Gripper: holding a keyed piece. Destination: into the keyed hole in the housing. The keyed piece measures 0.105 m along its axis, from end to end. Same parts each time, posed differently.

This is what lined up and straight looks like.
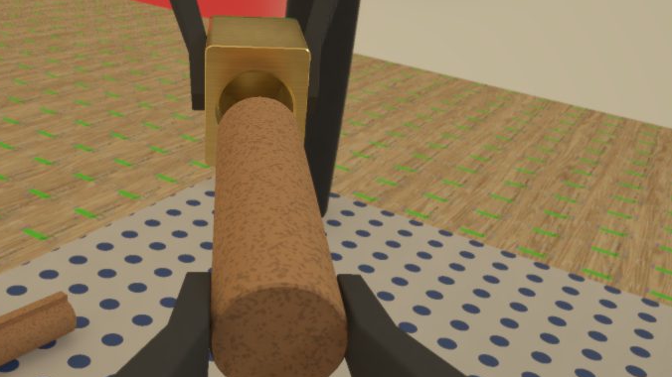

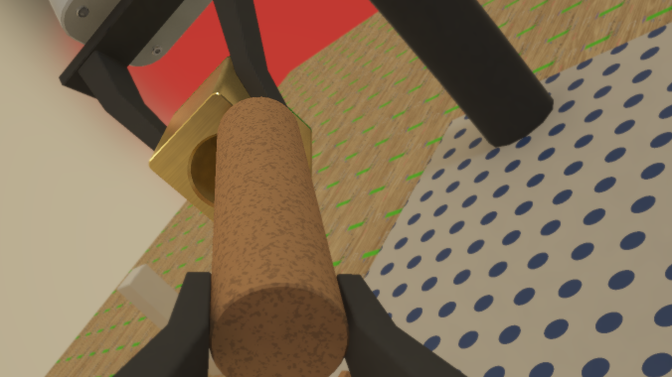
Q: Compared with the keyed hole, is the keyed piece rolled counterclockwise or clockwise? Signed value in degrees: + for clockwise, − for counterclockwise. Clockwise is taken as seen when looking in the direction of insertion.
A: 42
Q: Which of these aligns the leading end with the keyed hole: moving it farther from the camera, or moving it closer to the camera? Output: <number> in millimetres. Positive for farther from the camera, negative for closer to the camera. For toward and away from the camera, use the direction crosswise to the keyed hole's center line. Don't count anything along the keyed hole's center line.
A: 15.2
